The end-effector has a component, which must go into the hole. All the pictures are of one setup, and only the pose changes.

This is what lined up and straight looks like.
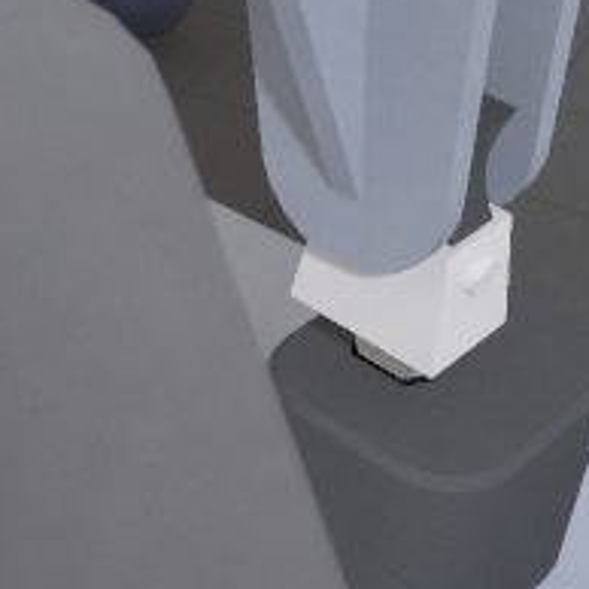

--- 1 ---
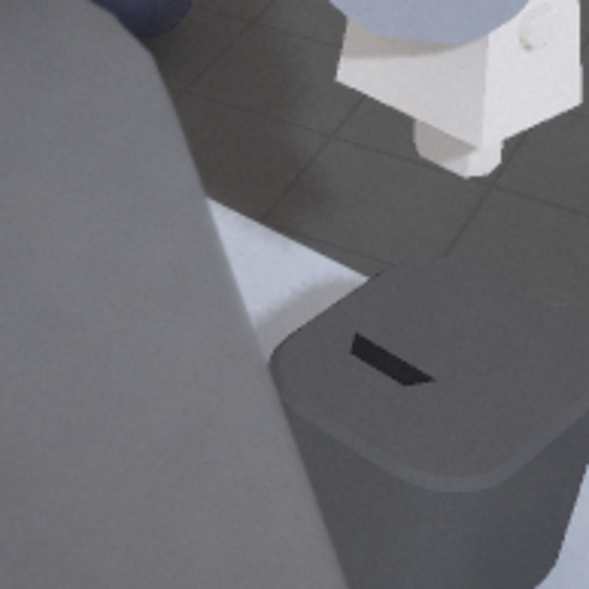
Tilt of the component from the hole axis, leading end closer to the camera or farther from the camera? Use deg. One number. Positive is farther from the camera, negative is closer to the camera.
-4

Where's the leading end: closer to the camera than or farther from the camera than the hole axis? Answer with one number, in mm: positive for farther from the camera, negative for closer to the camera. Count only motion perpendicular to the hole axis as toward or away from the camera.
-1.5

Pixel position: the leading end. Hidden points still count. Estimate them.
(449, 162)

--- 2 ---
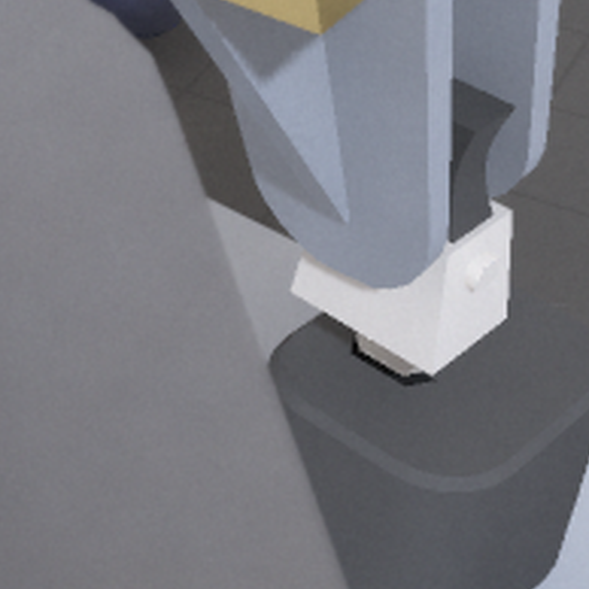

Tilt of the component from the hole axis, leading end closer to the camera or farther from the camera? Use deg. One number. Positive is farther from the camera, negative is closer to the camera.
0

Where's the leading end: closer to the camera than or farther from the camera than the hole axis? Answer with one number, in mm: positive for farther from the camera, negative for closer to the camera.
0.0

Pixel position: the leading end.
(387, 358)

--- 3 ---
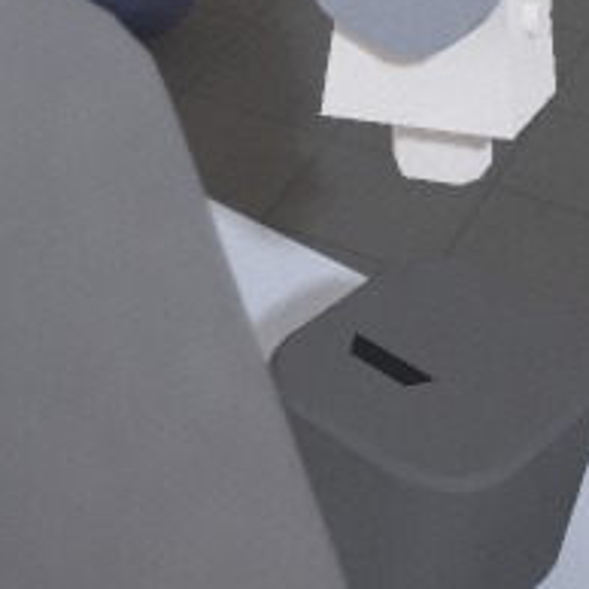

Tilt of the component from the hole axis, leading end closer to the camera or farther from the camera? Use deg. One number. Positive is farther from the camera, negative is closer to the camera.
-10

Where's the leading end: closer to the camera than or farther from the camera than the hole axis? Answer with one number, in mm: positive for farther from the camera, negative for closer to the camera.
-0.8

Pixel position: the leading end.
(435, 176)

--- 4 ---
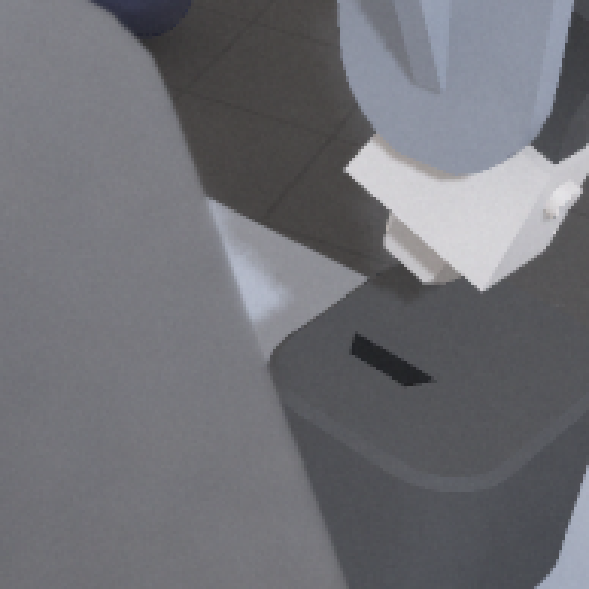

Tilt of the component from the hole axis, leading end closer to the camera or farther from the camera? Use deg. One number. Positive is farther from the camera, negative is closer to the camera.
0

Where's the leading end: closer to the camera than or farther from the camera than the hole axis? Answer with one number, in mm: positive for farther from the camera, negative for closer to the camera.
1.8

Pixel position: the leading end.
(409, 261)

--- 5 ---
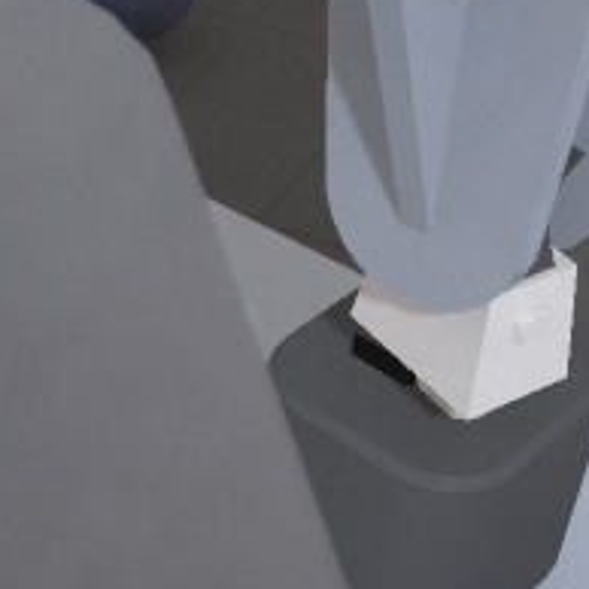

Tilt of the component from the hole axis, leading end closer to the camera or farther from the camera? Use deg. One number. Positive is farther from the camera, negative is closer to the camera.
0

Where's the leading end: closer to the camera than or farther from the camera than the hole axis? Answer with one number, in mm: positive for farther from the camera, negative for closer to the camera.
-4.4

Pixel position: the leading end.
(443, 399)

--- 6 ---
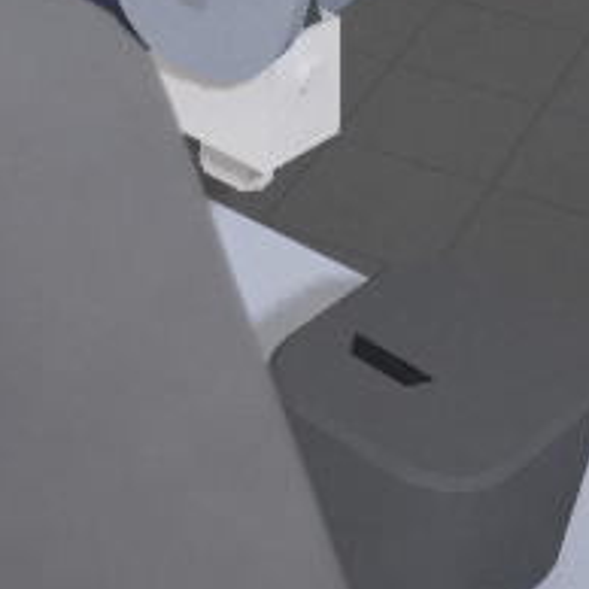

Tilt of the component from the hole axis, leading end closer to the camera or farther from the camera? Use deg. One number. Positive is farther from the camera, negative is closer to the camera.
-3

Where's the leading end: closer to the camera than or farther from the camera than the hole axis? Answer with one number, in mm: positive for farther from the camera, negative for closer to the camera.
15.5

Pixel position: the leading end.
(229, 178)

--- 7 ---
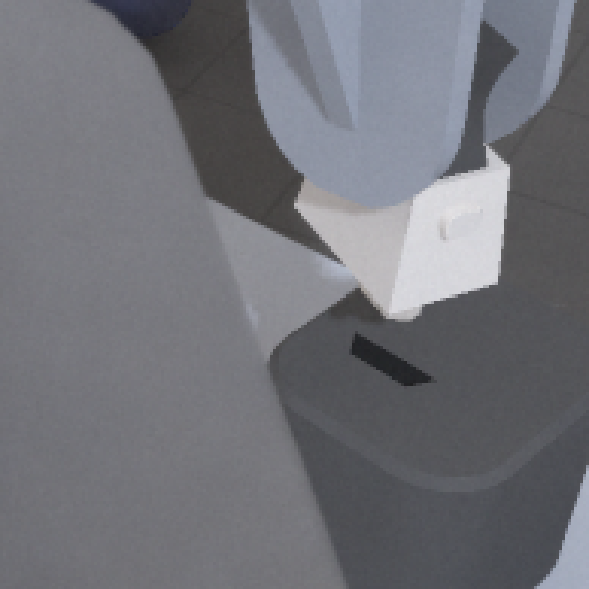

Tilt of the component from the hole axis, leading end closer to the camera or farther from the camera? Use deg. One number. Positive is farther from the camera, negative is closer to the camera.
1

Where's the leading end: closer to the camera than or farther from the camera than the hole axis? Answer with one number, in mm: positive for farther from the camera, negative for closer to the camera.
1.0

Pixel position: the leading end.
(380, 299)
